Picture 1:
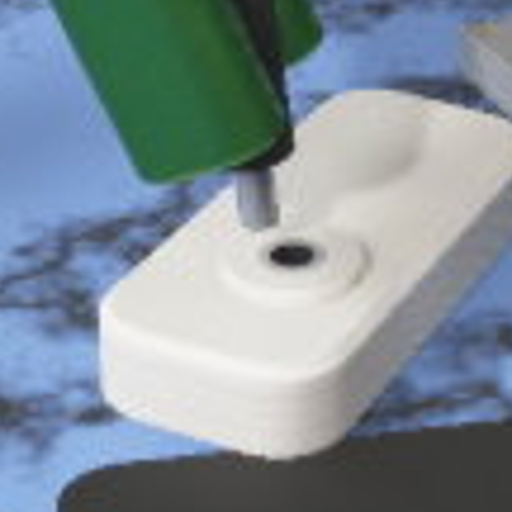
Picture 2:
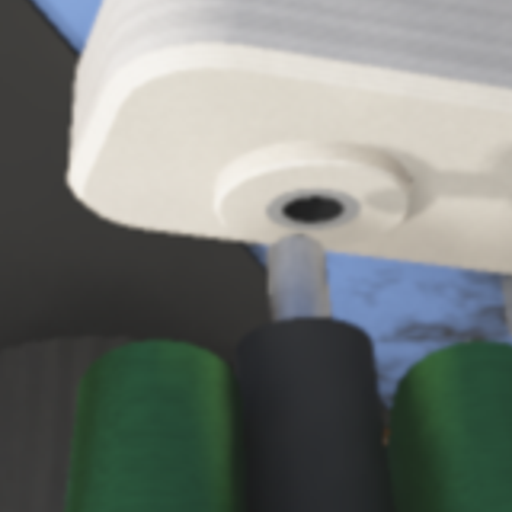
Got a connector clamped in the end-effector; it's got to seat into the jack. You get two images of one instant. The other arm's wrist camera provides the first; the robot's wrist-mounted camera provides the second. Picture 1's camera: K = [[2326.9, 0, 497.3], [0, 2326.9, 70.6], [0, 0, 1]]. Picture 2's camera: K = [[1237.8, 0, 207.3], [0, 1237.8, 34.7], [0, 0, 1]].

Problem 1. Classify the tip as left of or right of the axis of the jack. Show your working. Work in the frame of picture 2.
Tip at (295,244), jack at (313,209)
Gap along the axis ≈ 5.6 mm
Pushed straight in, it lands at (293,191)
Its miss has a component of 19.2 px left
Scale that way ≈ 10.18 px/mm
Offset = 19.2 / 10.18 = 1.9 mm
So: Left
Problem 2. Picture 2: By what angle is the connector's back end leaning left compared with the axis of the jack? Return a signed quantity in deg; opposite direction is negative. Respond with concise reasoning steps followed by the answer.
Tip at (295,244)
20 mm back along its center line: (312,448)
If it were straight, that would be at (304,460)
The difference has a component of 9.0 px right
At about 11.83 px/mm, that's 9.0 / 11.83 = 0.8 mm
Its back end leans asin(0.8 / 20) = 2° that way, so its tip points left
So: -2
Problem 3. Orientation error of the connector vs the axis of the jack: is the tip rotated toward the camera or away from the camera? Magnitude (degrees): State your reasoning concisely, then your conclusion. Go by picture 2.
If it were straight, the connector would be seen about 66° from end-on
It's seen about 58° from end-on
Its back end leans 66 - 58 = 8° toward the camera, so its tip points away from the camera
So: Away, 8 degrees
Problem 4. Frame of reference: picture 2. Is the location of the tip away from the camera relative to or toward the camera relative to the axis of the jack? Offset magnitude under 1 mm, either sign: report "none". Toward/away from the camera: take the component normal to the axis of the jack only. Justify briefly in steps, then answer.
Picture 2: tip at (295,244), jack at (313,209)
Picture 1: tip at (261,225), jack at (292,255)
Let g be the gap along the axis, d the offset away from picture 2's camera, and s the offset to the right in picture 2
s ≈ -1.9 mm
In picture 2 it looks 3.2 mm out along the axis: 0.9 g + 0.44 d = 3.2
In picture 1 it looks -4.2 mm across the axis (right is positive): 0.99 d + 0.12 s = -4.2
Solving: g = 5.5 mm, d = -4.0 mm
So: Toward
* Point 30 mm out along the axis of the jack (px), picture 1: (292,59)
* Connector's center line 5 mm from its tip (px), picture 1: (256,192)
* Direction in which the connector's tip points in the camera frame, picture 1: [0.10, 0.91, 0.41]
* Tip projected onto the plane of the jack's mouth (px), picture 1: (261,260)
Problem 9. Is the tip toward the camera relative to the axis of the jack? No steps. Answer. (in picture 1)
Yes
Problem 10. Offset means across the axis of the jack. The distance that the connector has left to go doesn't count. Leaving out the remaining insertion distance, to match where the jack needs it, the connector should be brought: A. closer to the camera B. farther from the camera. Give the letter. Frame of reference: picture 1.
B
